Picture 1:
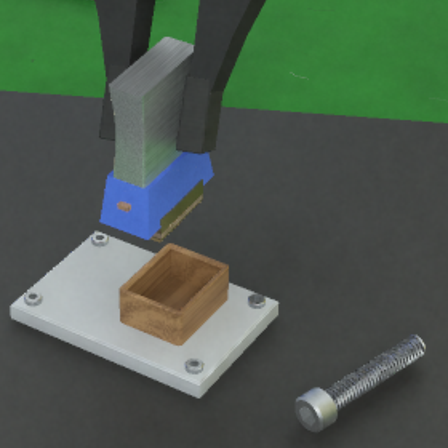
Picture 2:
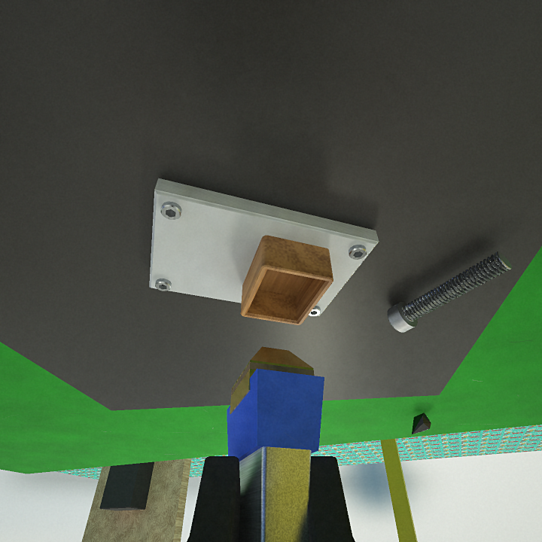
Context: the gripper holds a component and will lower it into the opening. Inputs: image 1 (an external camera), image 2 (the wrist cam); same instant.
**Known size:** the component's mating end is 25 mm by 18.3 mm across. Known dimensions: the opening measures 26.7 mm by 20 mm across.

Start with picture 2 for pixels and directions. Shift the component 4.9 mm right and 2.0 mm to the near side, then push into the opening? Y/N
No. Tilt the component's back end 2° to the near side, pivoting on its tip. Then make that move, and slide it straight in.
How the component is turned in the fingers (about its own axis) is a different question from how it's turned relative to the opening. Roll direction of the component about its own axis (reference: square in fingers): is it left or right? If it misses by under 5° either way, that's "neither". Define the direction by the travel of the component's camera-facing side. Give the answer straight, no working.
right
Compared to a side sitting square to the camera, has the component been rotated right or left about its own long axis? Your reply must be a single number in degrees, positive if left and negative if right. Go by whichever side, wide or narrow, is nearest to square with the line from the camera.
-16
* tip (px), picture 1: (158, 229)
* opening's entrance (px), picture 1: (174, 277)
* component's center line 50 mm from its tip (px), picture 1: (154, 99)
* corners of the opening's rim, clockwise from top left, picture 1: (126, 288), (170, 246), (221, 266), (178, 308)
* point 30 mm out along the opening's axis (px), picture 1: (175, 202)
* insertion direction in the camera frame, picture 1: [-0.01, 0.82, 0.57]
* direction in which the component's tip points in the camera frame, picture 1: [0.01, 0.80, 0.60]
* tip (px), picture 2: (270, 355)
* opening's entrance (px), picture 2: (284, 299)
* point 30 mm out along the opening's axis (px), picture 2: (286, 384)
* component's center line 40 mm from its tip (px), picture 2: (267, 510)
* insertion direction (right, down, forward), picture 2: [0.00, -0.78, 0.63]
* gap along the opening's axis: 20.1 mm
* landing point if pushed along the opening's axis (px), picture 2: (270, 302)
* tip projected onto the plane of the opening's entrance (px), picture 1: (158, 278)
